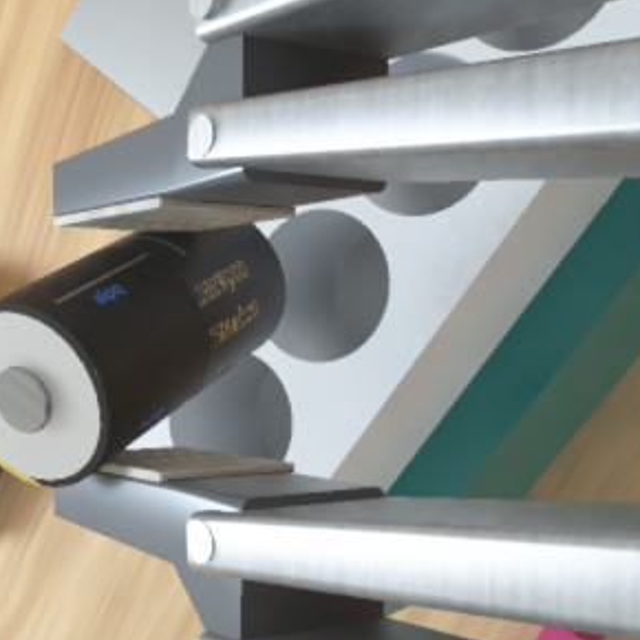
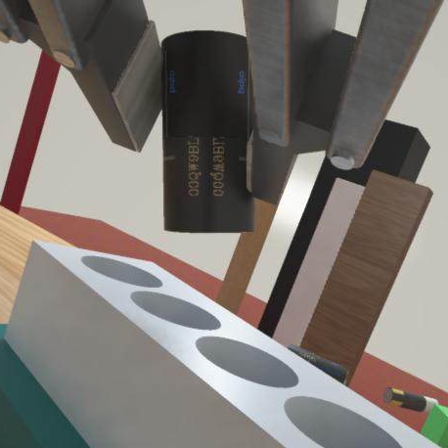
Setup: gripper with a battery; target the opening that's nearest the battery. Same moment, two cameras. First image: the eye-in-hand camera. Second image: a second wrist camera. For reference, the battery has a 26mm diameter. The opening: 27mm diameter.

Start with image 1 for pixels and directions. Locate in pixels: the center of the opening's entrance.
(318, 285)
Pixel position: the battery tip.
(214, 281)
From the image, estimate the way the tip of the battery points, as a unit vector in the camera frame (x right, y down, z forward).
[0.54, -0.36, 0.76]
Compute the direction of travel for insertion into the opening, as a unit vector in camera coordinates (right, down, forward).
[0.60, -0.02, 0.80]
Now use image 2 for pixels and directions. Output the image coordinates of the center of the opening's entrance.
(176, 309)
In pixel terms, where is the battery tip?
(209, 231)
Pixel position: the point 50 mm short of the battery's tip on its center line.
(209, 45)
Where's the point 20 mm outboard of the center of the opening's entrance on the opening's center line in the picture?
(200, 243)
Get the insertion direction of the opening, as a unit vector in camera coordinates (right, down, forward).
[-0.35, 0.92, 0.19]
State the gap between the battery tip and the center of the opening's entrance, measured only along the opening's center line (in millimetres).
23.5 mm
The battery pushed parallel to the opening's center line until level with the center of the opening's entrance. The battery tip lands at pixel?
(182, 305)
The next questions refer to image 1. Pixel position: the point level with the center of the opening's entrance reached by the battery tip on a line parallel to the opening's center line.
(285, 286)
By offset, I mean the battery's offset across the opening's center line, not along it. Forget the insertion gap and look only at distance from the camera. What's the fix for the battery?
Move it toward the camera.
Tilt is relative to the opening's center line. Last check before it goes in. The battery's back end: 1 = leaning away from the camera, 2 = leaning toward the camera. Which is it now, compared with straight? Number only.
2
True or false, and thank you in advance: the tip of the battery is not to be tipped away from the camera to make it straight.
True
